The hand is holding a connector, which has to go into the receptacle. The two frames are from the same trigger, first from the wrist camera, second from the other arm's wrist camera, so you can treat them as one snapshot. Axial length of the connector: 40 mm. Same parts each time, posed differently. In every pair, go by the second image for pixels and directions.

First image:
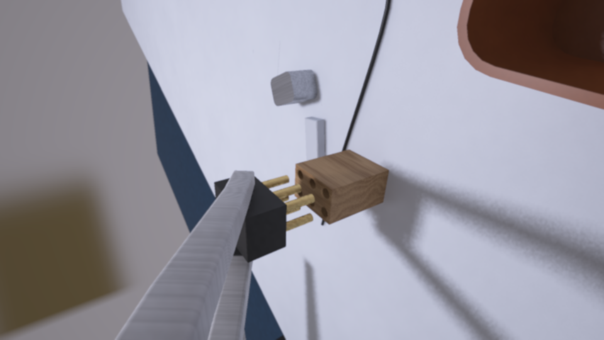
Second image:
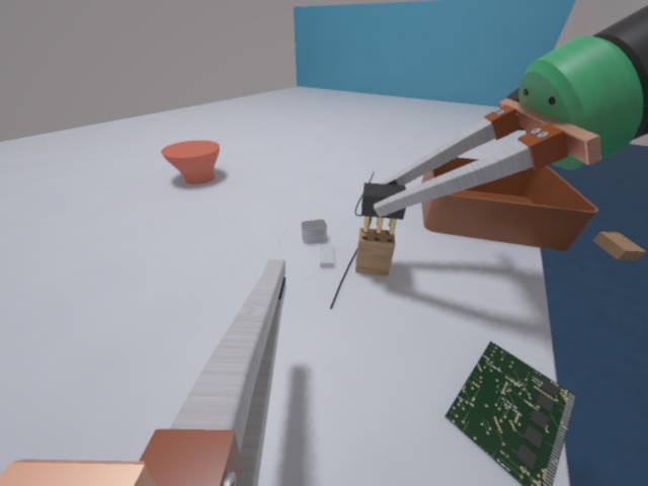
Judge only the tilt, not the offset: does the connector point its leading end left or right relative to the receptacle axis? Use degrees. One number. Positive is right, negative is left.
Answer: 0
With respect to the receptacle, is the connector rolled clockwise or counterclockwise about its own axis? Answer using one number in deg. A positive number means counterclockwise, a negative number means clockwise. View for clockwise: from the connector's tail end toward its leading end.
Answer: 0
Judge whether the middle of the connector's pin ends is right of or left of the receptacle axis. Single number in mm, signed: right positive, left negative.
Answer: 0.0
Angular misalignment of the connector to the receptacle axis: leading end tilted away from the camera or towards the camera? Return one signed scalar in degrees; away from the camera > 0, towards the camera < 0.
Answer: 0
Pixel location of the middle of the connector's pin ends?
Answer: x=378, y=228

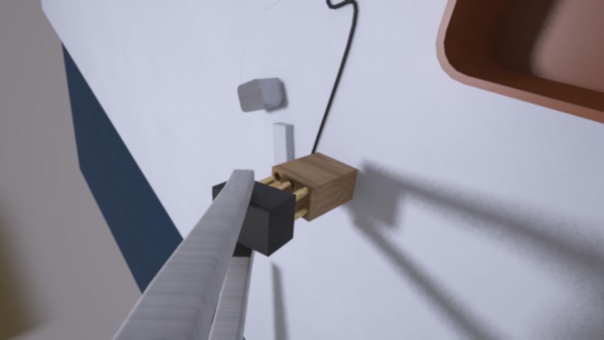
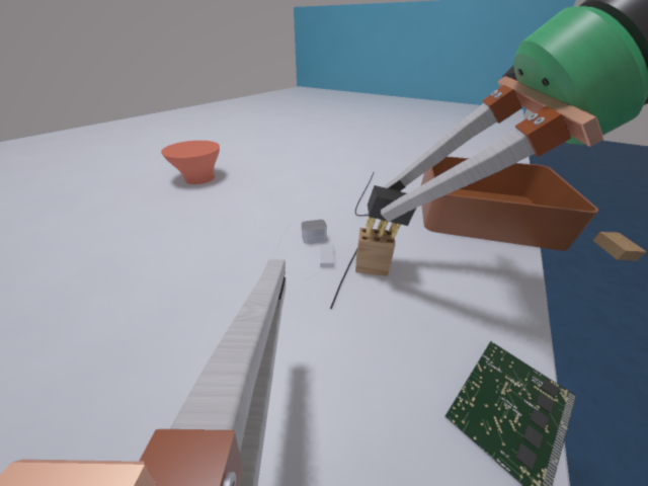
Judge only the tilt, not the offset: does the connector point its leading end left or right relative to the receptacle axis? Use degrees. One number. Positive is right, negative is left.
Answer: -11
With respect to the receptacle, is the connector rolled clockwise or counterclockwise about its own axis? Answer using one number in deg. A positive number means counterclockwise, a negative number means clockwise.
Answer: 4
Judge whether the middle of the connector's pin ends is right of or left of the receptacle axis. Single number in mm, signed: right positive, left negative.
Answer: 1.8
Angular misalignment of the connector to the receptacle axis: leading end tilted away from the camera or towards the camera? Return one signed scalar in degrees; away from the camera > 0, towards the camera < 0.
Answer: -5
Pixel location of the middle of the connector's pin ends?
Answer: x=379, y=231

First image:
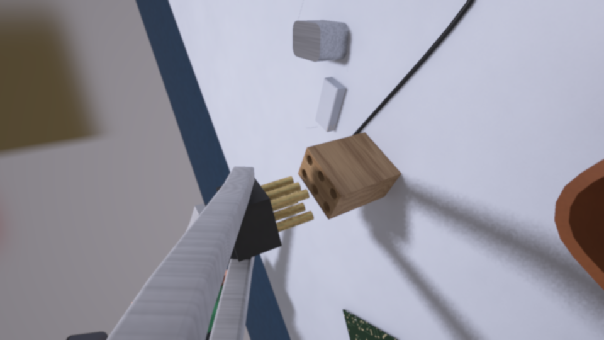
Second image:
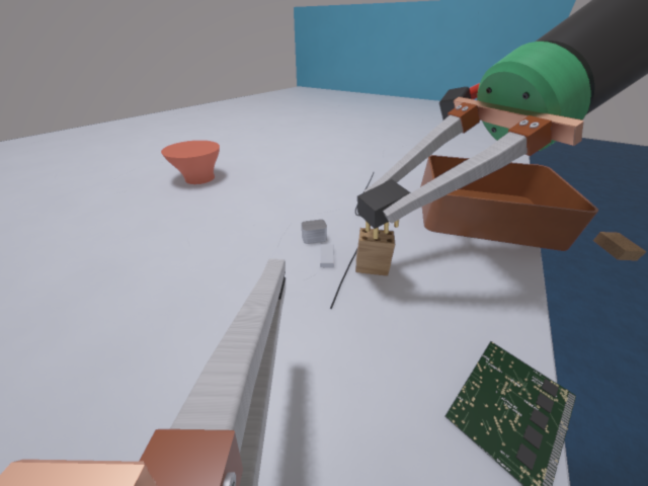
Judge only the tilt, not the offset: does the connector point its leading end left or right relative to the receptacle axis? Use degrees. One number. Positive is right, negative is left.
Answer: 5
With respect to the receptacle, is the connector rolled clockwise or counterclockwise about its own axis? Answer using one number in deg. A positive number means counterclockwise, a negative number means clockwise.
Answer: 37
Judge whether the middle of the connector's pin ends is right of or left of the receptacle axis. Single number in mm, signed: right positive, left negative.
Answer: 3.3
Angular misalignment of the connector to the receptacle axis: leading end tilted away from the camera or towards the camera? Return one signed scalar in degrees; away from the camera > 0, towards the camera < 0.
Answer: 12
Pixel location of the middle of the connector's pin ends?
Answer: x=382, y=227
